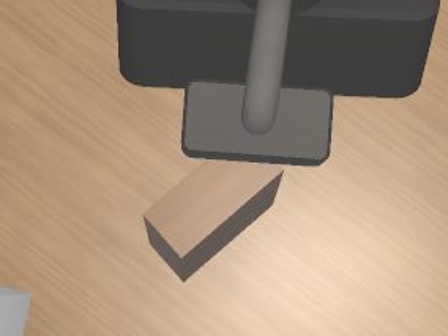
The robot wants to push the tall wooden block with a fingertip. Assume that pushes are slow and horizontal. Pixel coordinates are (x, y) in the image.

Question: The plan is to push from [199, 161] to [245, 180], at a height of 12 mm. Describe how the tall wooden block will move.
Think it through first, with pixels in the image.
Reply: In the image, it goes mostly right.
The center of mass is at [212, 209]. Projected to the push's height, it's at [211, 221].
The push's line passes above the center of mass.
Pushing right, above the center of mass, turns it clockwise.
Answer: It slides, and turns clockwise by about 25° (seen from above).
